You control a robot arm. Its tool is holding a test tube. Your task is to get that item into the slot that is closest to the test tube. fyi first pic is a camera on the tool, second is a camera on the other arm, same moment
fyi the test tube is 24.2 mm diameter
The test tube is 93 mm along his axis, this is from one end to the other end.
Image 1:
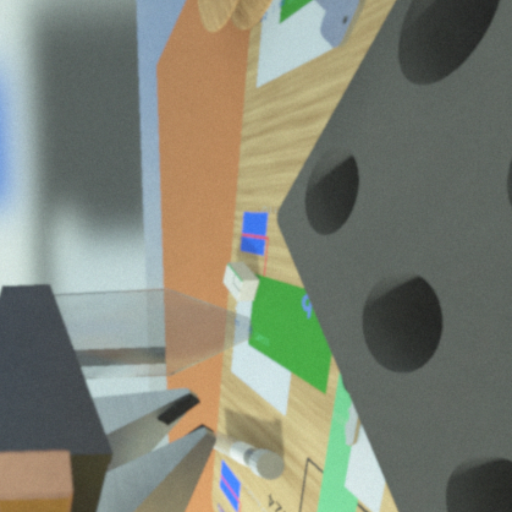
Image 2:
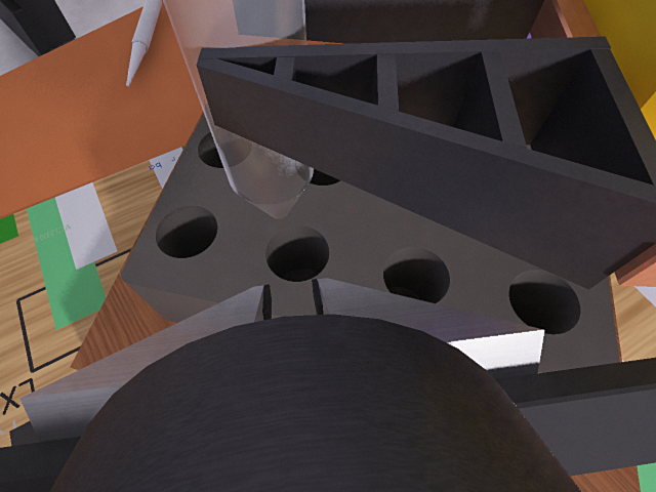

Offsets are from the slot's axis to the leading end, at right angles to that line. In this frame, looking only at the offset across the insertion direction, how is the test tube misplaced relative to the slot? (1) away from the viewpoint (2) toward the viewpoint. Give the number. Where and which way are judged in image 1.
1
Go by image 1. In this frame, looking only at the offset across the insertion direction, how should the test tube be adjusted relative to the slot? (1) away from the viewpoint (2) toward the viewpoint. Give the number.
2
